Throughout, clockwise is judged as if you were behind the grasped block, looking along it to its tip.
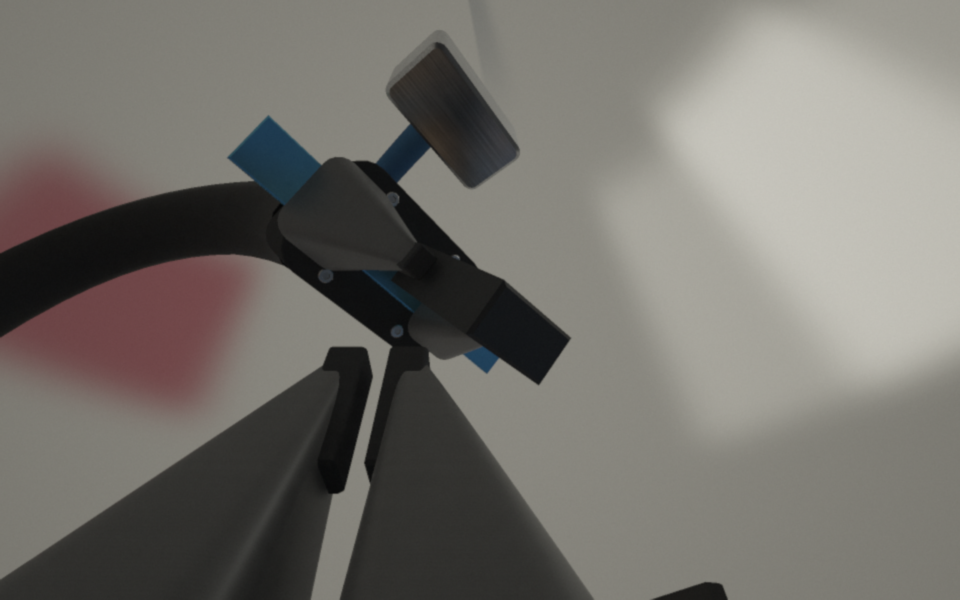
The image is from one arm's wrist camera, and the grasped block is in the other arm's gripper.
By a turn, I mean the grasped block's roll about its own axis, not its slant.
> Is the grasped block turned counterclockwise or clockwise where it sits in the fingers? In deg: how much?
5.2° clockwise
